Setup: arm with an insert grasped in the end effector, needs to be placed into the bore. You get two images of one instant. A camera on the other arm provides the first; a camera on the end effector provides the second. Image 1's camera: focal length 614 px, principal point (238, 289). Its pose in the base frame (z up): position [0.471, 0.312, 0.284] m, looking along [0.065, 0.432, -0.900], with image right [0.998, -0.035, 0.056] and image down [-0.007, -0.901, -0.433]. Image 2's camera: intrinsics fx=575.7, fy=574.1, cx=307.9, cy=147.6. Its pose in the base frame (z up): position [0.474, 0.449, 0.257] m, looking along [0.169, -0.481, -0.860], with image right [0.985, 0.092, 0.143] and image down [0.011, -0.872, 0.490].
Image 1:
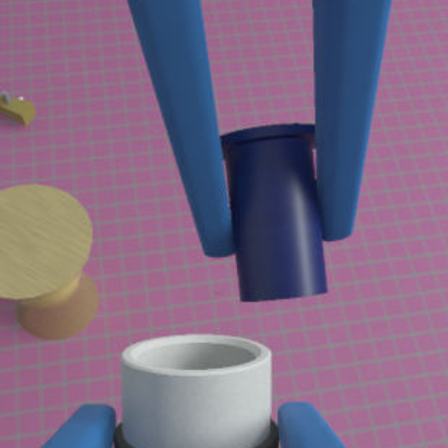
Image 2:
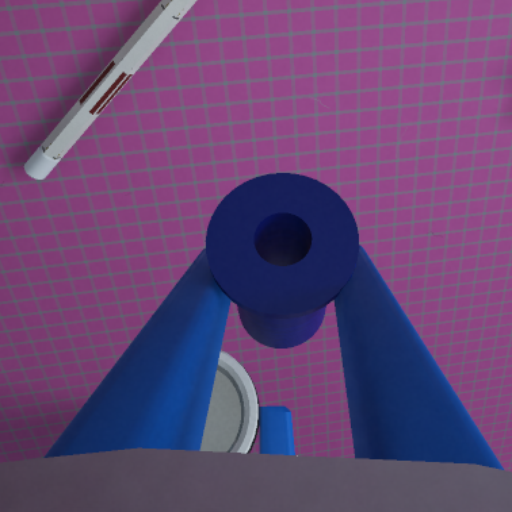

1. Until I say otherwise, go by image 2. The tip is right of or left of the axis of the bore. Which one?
right
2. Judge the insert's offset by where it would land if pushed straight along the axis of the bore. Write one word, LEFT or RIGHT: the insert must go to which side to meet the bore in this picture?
LEFT
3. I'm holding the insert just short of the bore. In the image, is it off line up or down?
up
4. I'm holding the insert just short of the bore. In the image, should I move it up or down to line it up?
down
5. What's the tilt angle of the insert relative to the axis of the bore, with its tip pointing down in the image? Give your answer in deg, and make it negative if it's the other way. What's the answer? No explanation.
7
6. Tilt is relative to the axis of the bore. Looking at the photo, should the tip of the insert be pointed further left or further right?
It should be pointed further left.
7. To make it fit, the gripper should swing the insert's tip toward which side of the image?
Left
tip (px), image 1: (283, 296)
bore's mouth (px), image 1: (196, 351)
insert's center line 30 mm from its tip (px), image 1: (268, 149)
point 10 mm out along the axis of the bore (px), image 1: (196, 294)
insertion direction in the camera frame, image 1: [0.00, 0.99, 0.16]
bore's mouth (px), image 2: (191, 414)
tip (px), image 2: (282, 303)
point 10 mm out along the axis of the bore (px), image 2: (190, 412)
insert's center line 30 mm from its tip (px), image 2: (282, 244)
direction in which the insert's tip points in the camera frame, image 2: [-0.04, 0.55, 0.84]
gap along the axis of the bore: 6.1 mm
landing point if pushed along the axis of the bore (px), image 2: (278, 309)
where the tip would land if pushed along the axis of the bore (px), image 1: (283, 325)
